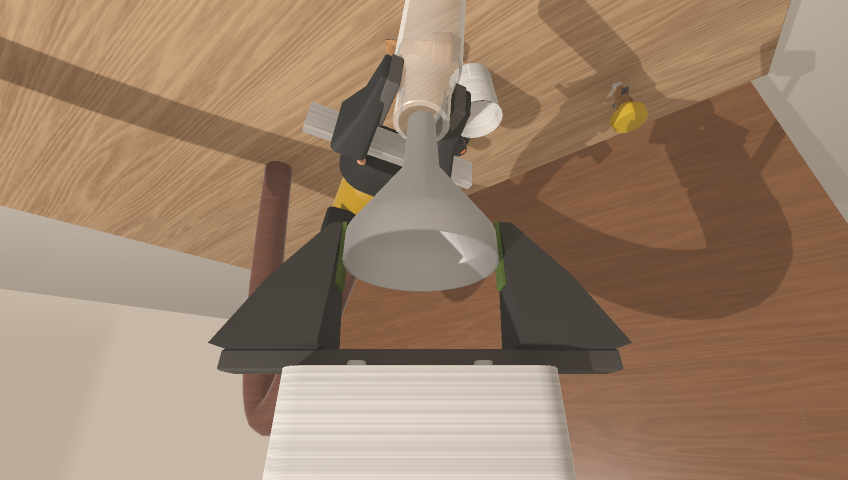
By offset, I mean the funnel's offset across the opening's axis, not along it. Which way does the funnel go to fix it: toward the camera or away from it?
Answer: Away from the camera, 3 mm.
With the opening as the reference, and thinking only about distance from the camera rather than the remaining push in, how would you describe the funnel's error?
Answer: Closer to the camera than the target
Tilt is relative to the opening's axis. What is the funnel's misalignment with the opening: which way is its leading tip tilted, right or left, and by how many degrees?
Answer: Left, 5 degrees
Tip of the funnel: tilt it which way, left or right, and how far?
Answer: 5° to the right
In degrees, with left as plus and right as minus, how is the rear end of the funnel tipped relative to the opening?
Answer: -5°
